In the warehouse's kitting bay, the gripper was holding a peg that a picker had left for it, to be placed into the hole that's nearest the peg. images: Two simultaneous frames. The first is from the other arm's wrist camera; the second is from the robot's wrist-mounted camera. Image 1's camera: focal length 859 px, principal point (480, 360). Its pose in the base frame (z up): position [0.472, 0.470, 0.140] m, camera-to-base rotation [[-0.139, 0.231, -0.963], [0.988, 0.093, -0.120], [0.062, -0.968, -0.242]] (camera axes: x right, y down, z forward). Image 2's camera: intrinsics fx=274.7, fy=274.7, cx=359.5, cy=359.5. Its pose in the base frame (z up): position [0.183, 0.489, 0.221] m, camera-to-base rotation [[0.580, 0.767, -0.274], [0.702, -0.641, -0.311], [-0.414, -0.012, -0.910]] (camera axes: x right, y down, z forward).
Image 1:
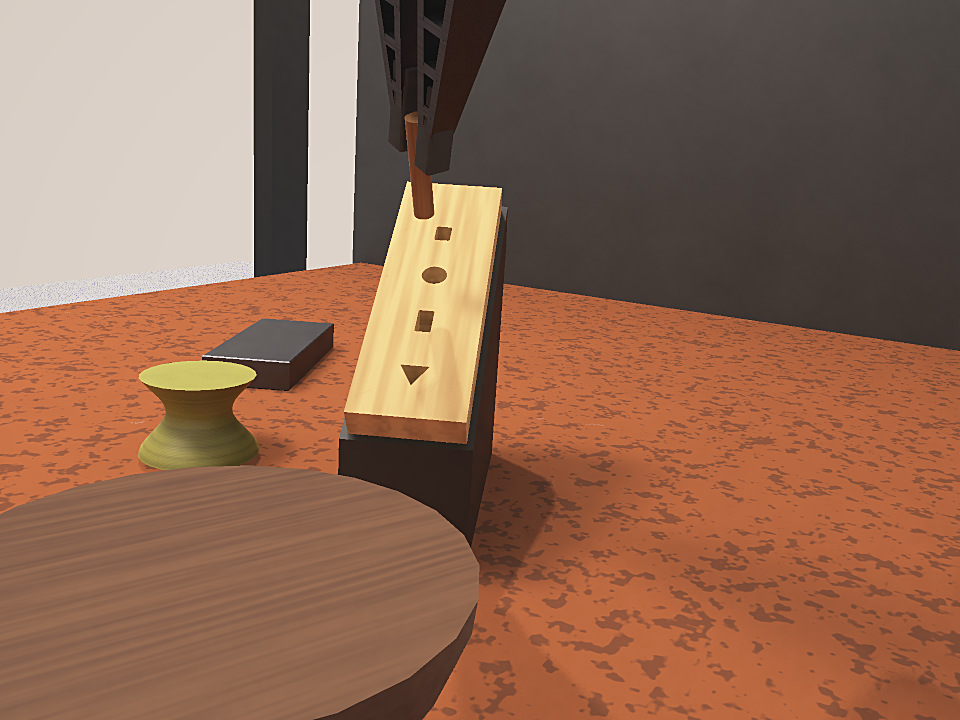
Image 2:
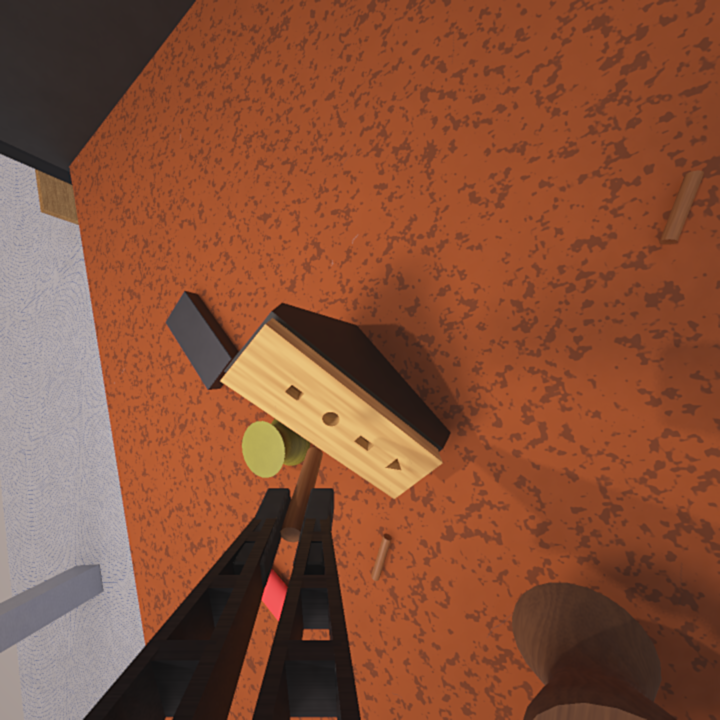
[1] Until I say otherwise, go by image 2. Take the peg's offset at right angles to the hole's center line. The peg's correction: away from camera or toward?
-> Toward the camera.
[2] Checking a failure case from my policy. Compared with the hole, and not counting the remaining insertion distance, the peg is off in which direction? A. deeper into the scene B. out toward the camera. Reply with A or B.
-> A
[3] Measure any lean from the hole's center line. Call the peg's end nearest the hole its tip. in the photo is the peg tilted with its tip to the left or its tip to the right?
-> right
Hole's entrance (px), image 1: (434, 275)
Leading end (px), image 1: (424, 213)
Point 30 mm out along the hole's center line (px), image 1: (431, 210)
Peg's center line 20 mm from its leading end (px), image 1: (419, 164)
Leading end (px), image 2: (315, 453)
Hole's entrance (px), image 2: (330, 419)
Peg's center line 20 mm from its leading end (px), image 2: (304, 490)
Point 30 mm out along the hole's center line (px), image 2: (324, 460)
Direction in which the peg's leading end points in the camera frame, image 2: [0.06, -0.39, 0.92]
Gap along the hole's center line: 26 mm
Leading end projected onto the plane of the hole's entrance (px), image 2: (322, 419)
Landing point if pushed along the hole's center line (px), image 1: (427, 268)
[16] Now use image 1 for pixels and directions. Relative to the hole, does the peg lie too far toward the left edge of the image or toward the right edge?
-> It lies too far toward the left edge.
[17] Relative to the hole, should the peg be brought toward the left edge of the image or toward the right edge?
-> It should be brought toward the right edge.
